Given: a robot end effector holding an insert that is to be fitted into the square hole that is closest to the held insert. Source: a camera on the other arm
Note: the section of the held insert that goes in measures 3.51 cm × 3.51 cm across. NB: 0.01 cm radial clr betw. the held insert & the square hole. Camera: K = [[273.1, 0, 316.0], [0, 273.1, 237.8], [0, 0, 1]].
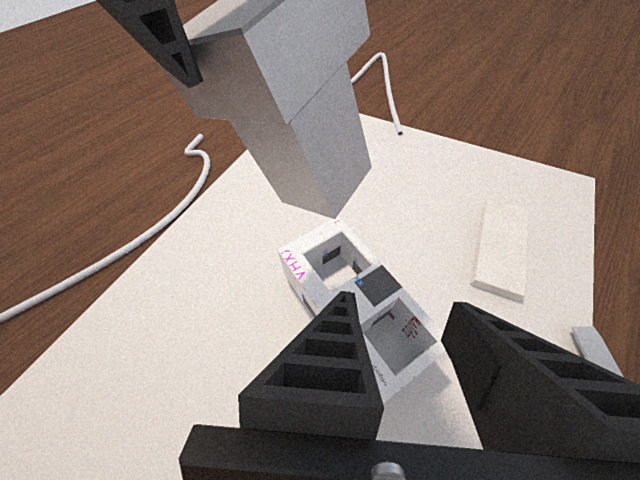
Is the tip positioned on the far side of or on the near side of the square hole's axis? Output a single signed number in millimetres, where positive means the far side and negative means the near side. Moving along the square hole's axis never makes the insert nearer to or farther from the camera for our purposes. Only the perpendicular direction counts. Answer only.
5.6
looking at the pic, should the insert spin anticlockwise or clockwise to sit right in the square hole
clockwise
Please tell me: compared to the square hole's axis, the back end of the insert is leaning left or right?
left
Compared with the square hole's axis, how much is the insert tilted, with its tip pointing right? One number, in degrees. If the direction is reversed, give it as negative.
18
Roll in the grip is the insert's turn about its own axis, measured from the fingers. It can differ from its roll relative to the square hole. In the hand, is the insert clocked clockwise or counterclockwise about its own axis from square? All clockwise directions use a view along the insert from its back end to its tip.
counterclockwise
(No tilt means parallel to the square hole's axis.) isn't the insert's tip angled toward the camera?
yes
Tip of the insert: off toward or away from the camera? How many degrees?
Toward, 3°
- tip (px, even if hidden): (326, 187)
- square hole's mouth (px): (336, 259)
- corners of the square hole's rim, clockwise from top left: (302, 253), (341, 230), (371, 264), (330, 291)
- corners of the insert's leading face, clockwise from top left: (319, 161), (369, 170), (335, 218), (285, 202)
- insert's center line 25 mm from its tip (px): (309, 147)
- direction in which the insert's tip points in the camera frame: [0.34, 0.57, 0.75]
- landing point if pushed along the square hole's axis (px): (327, 252)
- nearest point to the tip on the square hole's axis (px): (339, 195)
